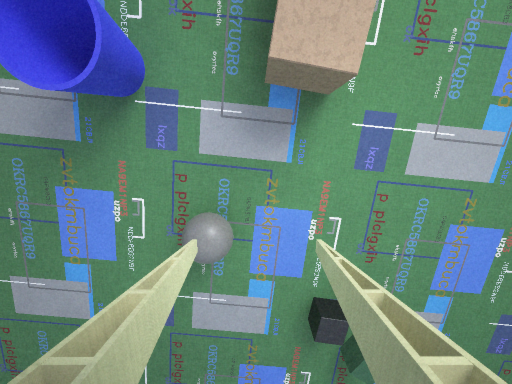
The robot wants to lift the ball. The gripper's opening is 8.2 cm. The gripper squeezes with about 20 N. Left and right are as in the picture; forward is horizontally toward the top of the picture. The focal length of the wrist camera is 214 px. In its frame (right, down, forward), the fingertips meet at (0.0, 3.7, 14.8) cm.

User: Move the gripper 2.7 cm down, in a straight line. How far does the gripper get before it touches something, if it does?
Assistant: All the way

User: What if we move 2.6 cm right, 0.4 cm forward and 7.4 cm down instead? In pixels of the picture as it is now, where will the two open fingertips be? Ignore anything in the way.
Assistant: (242, 208) and (322, 208)

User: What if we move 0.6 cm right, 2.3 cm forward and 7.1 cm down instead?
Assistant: (220, 190) and (303, 190)

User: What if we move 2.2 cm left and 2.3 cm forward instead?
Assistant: (162, 214) and (285, 213)

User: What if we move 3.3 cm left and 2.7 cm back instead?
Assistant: (153, 280) and (268, 280)
